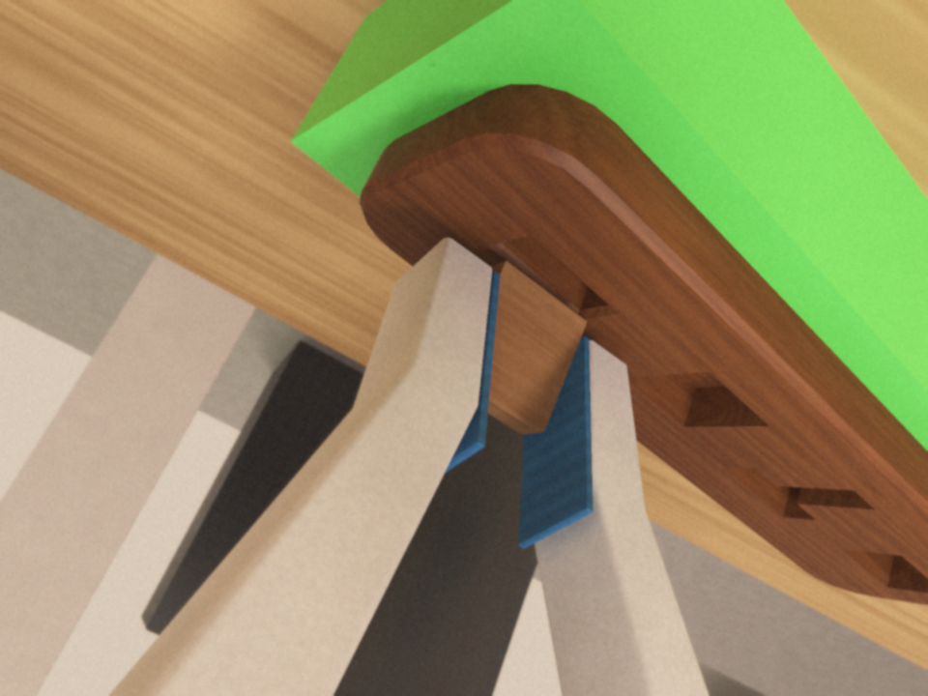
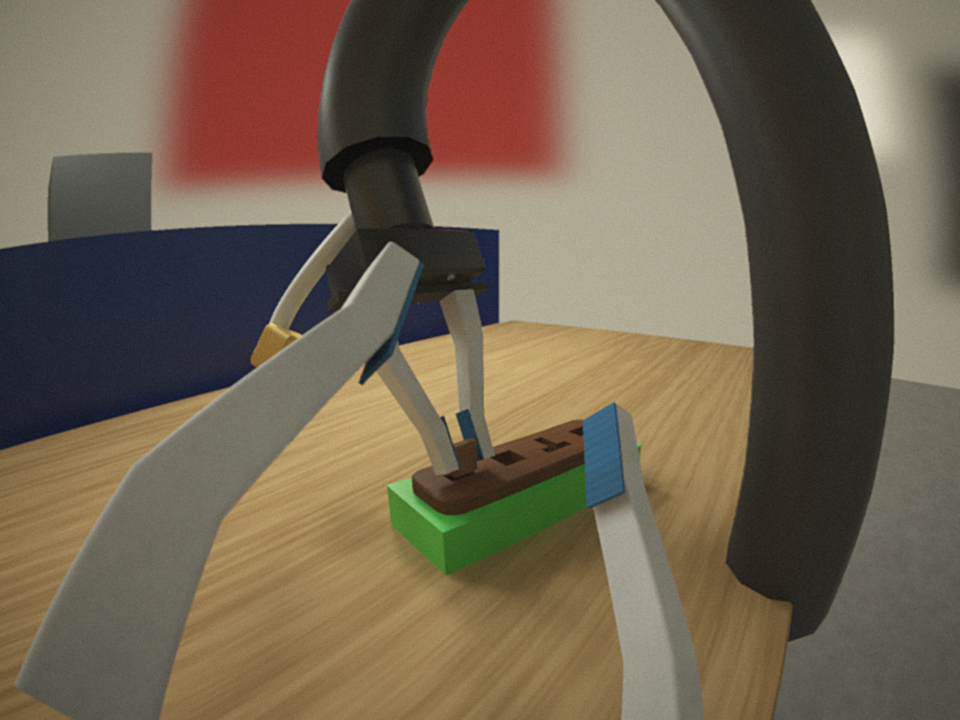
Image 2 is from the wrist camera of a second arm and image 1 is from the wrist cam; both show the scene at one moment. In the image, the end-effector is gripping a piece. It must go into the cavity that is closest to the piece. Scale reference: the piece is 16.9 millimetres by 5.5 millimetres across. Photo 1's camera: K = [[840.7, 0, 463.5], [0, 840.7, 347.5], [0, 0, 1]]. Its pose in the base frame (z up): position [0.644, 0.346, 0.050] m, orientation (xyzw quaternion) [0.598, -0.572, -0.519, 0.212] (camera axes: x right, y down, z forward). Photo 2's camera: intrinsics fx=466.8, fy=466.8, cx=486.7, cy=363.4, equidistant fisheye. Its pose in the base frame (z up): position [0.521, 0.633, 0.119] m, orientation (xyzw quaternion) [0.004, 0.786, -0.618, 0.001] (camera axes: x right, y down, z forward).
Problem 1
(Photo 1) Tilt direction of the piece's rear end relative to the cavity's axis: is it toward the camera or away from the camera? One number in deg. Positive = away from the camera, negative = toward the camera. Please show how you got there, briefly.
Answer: If it were straight, the piece would be seen about 63° from end-on
It's seen about 63° from end-on
Its rear end leans 63 - 63 = 0°
Final answer: 0
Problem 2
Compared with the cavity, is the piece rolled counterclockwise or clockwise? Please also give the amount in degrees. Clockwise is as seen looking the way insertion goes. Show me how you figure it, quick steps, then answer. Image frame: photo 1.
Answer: Across its leading end, its midline runs from [499, 263] to [574, 319]
Matched to the cavity, that would run from [502, 262] to [571, 320]
So it's rolled about 5° counterclockwise
Final answer: Counterclockwise, 5°
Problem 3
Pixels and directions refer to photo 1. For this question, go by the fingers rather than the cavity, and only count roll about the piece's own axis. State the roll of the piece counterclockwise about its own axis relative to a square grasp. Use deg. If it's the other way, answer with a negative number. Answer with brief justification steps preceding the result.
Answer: Across its leading end, its midline runs from [499, 263] to [574, 319]
Square in the fingers, that would run from [499, 263] to [574, 319]
So it's rolled about 0°
Final answer: 0
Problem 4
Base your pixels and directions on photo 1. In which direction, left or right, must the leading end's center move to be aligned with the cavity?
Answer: Right
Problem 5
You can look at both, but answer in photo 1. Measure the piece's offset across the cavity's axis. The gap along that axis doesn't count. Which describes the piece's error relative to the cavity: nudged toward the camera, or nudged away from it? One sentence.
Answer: It's nudged away from the camera.
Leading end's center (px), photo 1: [537, 292]
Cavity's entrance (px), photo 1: [554, 280]
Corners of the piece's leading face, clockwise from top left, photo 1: [491, 266], [508, 260], [583, 317], [565, 322]
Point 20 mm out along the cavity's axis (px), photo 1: [506, 395]
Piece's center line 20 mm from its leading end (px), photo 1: [489, 407]
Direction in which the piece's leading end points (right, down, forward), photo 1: [0.38, -0.85, 0.37]
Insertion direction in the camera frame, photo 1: [0.38, -0.85, 0.37]
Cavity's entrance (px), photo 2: [461, 473]
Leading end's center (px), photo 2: [463, 472]
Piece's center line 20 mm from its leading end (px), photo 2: [462, 442]
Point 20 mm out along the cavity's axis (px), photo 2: [460, 443]
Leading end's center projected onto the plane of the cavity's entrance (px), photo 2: [463, 475]
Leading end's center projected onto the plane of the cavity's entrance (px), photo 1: [541, 282]
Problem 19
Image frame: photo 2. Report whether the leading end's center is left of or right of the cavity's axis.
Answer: Right
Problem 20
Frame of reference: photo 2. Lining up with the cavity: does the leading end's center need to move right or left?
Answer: Left
